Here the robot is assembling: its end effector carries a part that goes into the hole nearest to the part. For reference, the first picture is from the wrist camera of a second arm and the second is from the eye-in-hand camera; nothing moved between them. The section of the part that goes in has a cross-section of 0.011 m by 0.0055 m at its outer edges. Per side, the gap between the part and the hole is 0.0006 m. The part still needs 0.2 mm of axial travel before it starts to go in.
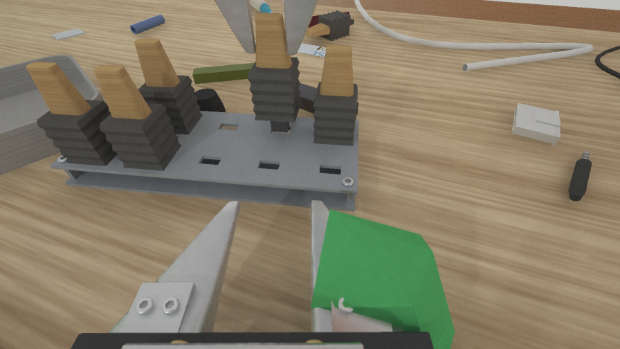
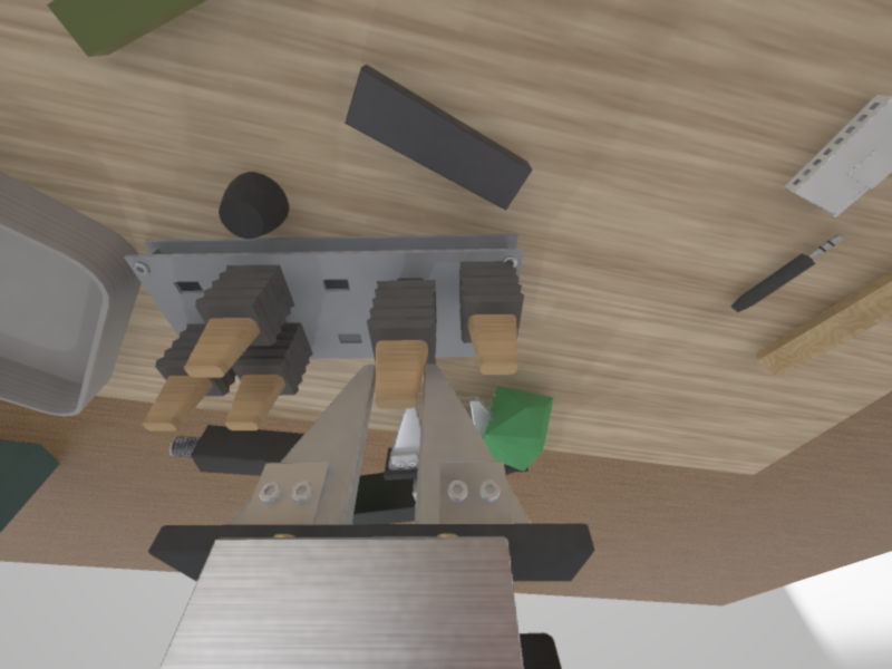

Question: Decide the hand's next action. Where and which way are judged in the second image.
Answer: It's lined up and straight, so guide it straight in.
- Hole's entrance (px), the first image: (280, 129)
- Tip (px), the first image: (280, 129)
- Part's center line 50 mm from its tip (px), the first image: (272, 54)
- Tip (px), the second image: (410, 284)
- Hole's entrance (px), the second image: (410, 284)
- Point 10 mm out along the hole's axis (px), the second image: (409, 296)
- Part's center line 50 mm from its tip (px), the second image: (400, 360)
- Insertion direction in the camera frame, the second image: [0.00, -0.66, 0.75]
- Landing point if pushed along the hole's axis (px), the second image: (410, 284)
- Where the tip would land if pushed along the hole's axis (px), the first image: (280, 129)
